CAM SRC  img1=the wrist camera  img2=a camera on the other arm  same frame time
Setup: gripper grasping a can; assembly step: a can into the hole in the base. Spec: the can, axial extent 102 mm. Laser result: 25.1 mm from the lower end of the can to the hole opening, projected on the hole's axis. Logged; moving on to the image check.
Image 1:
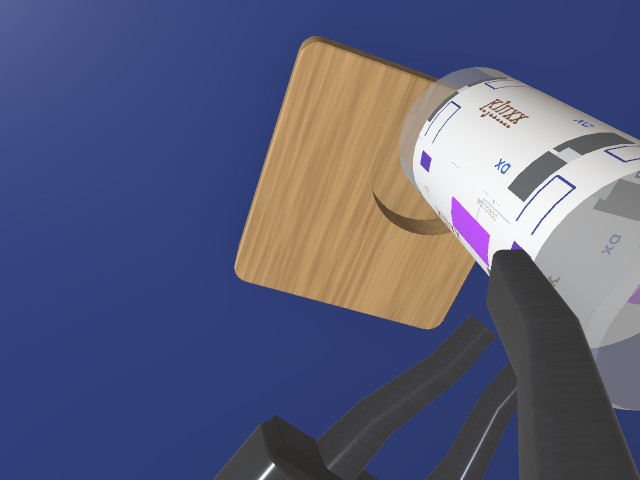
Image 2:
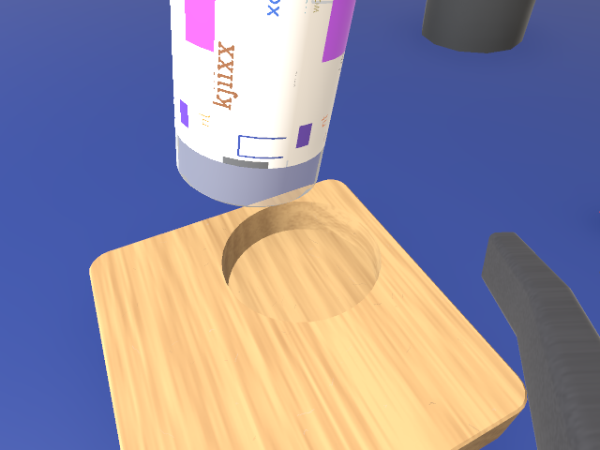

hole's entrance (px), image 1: (438, 175)
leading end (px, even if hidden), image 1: (462, 135)
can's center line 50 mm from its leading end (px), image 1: (543, 200)
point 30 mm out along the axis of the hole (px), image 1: (458, 204)
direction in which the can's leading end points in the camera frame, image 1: [-0.21, -0.51, 0.83]
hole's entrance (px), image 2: (301, 253)
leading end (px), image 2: (248, 167)
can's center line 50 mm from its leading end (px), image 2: (263, 7)
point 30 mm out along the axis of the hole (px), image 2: (299, 187)
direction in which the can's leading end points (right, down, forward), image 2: [-0.15, 0.76, 0.64]
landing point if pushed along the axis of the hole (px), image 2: (255, 221)
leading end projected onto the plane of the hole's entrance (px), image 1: (444, 116)

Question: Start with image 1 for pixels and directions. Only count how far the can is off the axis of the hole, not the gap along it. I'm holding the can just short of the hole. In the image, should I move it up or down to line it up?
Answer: down

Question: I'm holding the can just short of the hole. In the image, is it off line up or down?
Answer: up

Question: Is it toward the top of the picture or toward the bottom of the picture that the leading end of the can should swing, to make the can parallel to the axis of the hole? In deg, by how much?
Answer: down, 4 degrees

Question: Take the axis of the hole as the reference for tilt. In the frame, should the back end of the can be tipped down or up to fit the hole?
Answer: up
